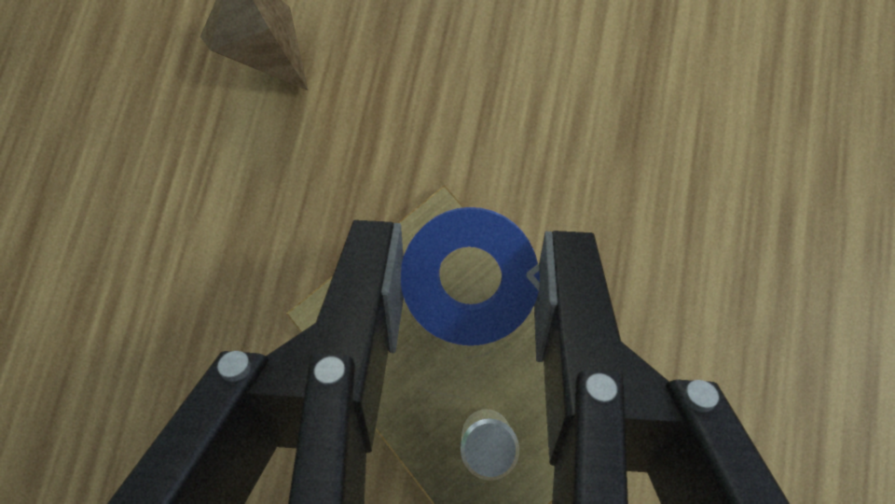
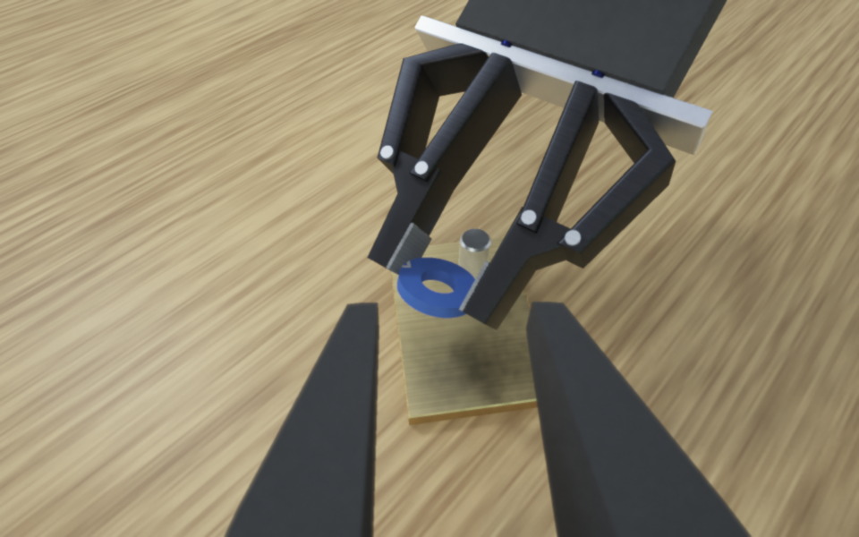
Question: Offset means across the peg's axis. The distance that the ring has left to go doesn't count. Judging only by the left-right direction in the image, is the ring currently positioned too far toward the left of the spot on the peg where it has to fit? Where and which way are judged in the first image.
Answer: Yes
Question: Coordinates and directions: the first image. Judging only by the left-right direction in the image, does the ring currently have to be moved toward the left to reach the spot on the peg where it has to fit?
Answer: No
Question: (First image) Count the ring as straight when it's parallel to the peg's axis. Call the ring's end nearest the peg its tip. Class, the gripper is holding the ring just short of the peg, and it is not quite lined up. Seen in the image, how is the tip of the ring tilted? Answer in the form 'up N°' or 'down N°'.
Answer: up 21°
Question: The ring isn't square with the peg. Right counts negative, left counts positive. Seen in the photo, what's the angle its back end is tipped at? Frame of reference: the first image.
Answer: 3°
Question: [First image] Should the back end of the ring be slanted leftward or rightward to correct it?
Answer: It should be slanted rightward.
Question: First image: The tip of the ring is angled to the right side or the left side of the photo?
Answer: It is angled to the right side.
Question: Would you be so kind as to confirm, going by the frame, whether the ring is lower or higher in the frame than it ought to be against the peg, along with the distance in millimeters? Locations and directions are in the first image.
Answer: Higher, 37.0 mm
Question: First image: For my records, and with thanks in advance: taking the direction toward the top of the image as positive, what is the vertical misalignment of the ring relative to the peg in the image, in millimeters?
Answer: +37.0 mm
